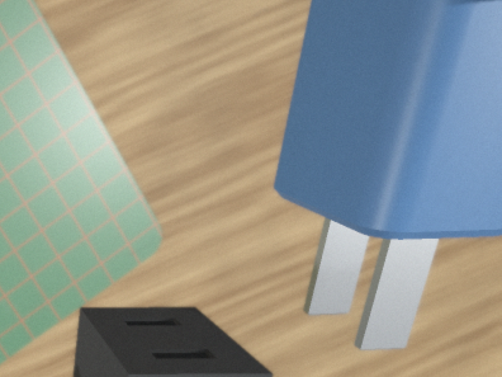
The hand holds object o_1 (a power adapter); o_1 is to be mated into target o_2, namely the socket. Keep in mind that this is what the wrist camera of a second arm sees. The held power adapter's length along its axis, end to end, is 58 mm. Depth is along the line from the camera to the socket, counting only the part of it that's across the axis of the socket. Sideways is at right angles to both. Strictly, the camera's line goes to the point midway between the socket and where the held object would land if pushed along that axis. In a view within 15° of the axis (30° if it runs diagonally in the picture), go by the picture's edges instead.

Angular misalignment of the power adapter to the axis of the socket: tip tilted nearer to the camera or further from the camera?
Further
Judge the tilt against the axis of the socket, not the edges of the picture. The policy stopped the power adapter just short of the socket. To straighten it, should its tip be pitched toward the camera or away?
Its tip should be pitched toward the camera.
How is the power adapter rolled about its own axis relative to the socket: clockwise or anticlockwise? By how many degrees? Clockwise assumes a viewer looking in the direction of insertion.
Anticlockwise, 3.0°
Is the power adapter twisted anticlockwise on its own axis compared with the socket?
Yes
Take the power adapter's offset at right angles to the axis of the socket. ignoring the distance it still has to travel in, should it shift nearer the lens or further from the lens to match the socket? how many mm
nearer the lens, 13.4 mm
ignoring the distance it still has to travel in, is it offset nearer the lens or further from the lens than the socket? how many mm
further from the lens, 13.4 mm
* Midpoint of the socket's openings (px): (165, 336)
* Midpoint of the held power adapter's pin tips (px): (350, 330)
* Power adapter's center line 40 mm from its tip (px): (432, 26)
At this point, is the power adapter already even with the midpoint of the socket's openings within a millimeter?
Yes
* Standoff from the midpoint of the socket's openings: 0.5 mm
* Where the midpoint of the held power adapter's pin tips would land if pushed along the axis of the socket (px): (349, 333)
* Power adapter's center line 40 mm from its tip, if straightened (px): (427, 26)
